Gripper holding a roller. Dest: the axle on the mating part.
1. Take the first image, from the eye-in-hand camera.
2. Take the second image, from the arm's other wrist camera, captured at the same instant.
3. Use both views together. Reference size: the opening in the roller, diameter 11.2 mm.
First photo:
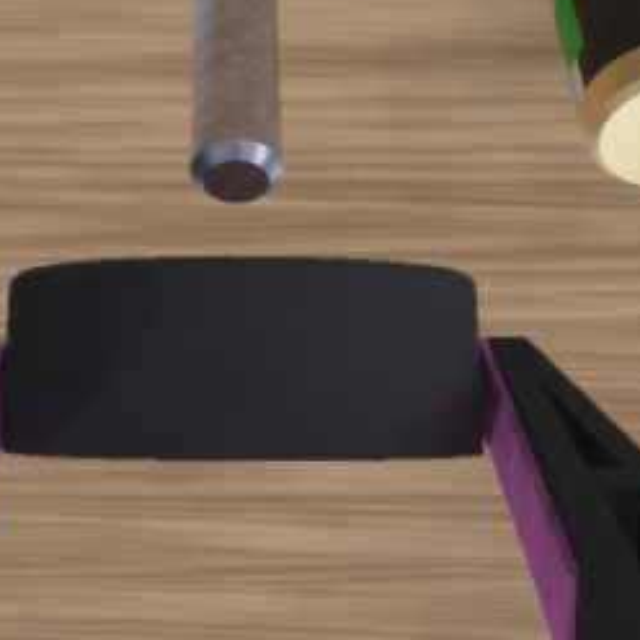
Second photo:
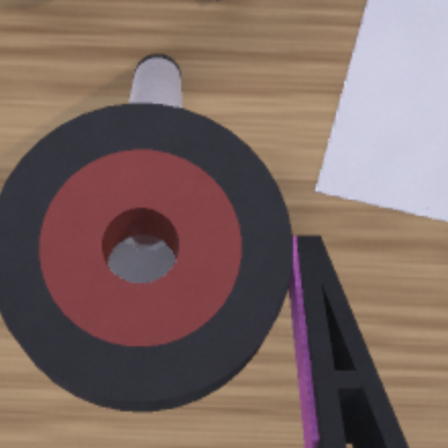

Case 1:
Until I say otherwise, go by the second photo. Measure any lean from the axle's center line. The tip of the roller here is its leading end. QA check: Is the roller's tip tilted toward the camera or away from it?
The tip is tilted 32.0° away from the camera.
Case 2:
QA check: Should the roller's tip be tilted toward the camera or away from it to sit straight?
The tip should be tilted 32.0° toward the camera.
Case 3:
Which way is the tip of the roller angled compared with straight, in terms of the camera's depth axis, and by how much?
Away from the camera, 32.0°
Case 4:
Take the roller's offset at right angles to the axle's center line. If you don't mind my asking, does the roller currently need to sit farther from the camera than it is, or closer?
closer
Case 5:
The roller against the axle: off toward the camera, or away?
away
